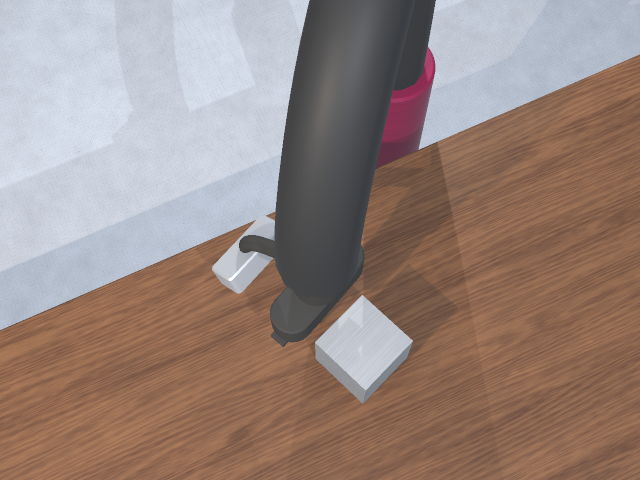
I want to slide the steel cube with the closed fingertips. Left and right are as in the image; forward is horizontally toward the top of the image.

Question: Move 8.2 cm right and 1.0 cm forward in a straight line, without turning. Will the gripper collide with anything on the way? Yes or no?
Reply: Yes
